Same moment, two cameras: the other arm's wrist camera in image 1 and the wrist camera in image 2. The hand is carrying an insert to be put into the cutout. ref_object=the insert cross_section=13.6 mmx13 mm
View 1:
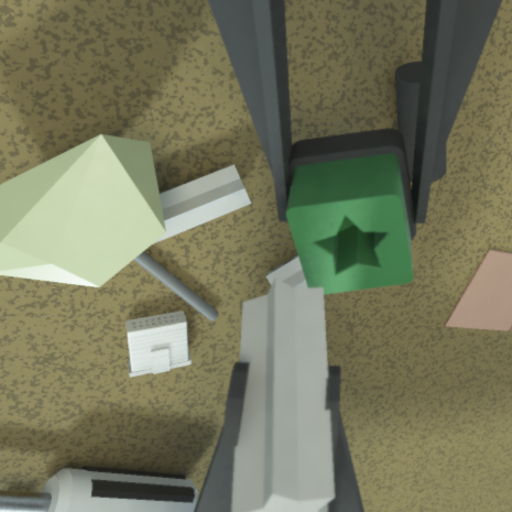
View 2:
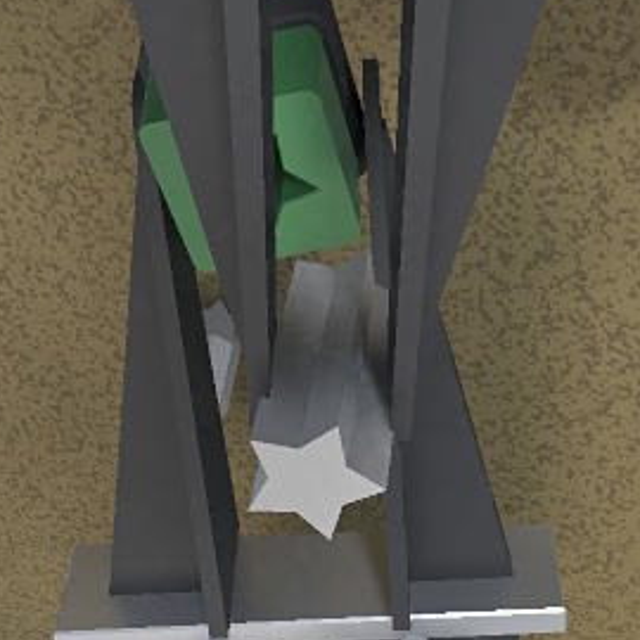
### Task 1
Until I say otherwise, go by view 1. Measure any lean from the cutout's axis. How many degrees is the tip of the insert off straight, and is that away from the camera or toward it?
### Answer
9°, toward the camera

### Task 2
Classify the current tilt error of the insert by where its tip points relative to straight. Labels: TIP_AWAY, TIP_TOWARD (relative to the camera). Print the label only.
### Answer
TIP_TOWARD

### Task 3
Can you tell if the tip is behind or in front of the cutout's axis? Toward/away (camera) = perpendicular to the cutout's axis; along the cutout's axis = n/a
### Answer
in front

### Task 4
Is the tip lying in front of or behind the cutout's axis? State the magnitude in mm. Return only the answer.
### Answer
2 mm in front

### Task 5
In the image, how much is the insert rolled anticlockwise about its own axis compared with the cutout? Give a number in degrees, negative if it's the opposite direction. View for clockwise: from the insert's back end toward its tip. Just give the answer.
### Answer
1

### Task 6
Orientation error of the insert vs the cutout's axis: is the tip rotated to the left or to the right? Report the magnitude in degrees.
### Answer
7° left

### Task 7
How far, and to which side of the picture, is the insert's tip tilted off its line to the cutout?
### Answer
7° to the left

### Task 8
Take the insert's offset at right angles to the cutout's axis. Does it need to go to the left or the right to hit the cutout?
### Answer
right

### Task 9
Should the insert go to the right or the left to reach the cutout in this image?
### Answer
The right
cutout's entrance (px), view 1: (352, 247)
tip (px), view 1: (286, 302)
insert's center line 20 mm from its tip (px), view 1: (287, 412)
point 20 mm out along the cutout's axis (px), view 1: (349, 320)
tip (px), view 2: (345, 297)
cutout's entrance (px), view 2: (254, 186)
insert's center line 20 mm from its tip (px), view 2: (327, 396)
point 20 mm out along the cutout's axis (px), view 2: (248, 291)
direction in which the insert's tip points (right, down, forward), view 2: [0.03, -0.58, 0.81]
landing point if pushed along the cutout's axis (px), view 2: (343, 201)
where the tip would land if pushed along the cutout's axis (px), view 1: (297, 235)
